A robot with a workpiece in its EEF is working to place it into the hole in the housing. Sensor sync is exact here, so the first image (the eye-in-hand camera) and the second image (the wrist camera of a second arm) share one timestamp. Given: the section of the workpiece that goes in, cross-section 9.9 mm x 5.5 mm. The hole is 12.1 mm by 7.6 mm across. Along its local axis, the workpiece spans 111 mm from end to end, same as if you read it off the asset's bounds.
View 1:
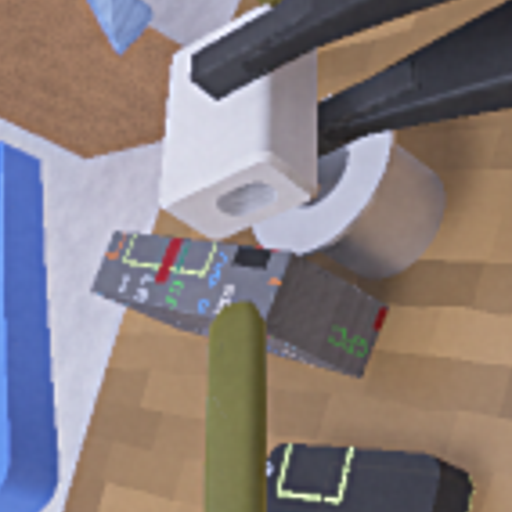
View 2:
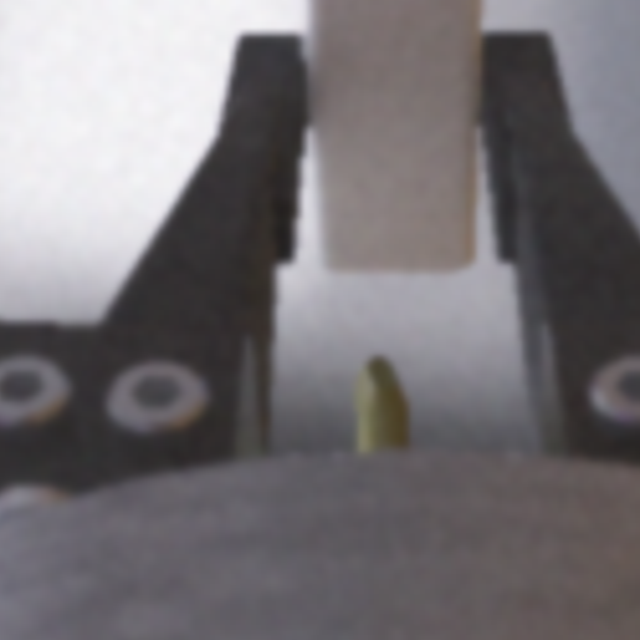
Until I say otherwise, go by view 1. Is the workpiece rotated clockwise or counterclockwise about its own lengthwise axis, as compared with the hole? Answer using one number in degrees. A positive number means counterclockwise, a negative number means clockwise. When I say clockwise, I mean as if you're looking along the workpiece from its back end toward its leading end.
-16
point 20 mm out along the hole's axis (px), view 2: x=399, y=347
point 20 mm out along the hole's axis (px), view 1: x=244, y=295
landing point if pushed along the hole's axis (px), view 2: x=377, y=223

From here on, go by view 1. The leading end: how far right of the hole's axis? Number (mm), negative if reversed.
-1.0
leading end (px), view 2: x=381, y=372
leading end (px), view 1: x=238, y=307
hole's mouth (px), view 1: x=246, y=199
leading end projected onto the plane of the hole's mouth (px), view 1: x=241, y=192
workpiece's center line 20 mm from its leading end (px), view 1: x=235, y=417

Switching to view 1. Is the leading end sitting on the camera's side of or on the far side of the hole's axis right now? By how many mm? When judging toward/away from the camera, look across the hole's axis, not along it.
2.2 mm to the camera's side

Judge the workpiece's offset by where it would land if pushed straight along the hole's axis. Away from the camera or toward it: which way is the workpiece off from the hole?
toward

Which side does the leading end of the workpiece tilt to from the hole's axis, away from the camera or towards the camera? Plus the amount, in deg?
0°
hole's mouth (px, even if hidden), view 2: x=397, y=219
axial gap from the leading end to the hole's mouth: 23.6 mm
